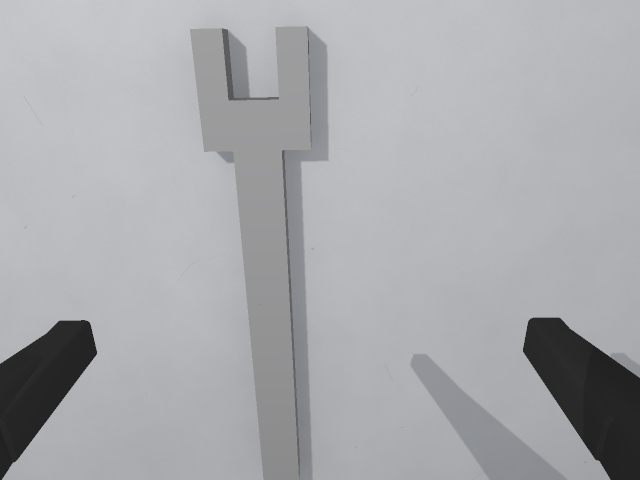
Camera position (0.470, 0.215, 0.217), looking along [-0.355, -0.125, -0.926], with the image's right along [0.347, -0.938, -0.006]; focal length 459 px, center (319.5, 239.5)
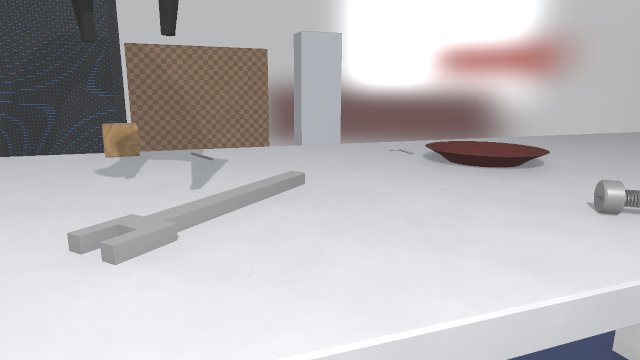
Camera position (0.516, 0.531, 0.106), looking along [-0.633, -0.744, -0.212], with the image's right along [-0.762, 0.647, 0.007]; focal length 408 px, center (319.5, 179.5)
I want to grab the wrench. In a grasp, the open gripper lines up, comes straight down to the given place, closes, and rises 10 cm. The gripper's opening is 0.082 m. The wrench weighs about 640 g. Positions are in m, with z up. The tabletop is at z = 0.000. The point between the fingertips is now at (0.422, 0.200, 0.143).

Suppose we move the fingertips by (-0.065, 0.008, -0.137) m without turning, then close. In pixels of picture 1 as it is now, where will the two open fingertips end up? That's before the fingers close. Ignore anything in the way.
(179, 281) and (338, 280)

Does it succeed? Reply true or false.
true
